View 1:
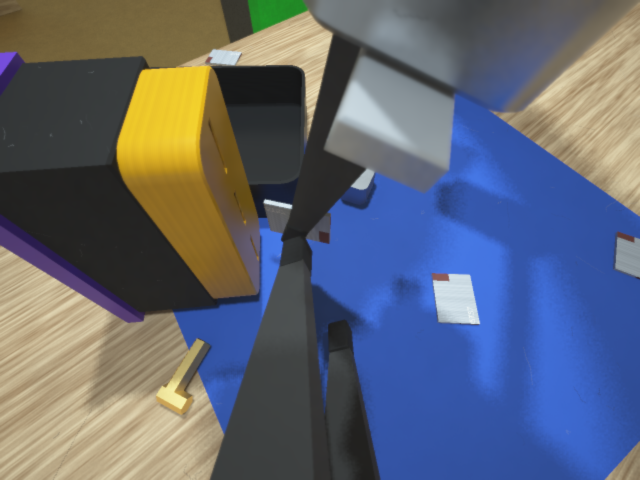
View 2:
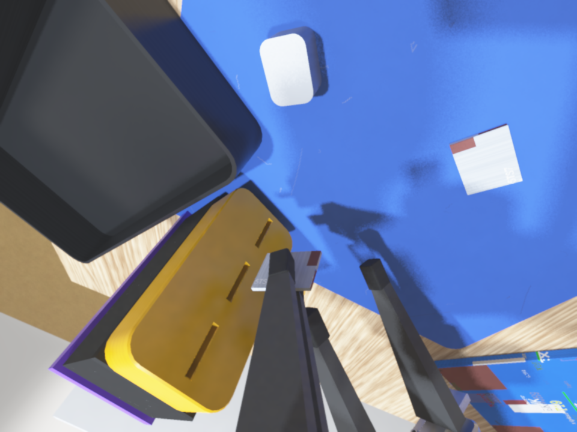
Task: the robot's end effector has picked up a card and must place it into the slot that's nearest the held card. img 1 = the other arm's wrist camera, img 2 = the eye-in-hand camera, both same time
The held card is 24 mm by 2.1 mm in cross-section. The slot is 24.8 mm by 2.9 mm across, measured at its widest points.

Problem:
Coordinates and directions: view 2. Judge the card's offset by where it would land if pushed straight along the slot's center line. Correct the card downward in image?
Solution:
Yes
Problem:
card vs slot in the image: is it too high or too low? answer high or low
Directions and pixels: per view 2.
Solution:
high
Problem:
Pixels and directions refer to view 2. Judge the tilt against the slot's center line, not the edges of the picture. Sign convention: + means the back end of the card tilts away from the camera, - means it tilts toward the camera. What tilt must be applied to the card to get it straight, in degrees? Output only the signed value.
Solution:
-12
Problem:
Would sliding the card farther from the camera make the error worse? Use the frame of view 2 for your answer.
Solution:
Yes
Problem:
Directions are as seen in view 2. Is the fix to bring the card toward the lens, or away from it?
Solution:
Toward the lens, 5.3 mm.
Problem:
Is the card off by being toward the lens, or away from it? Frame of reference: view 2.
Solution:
Away from the lens, 5.3 mm.
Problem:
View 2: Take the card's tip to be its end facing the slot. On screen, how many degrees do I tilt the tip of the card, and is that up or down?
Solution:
16°, down
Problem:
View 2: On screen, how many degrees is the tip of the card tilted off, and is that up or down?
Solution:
16°, up
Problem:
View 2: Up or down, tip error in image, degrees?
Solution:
Up 16°
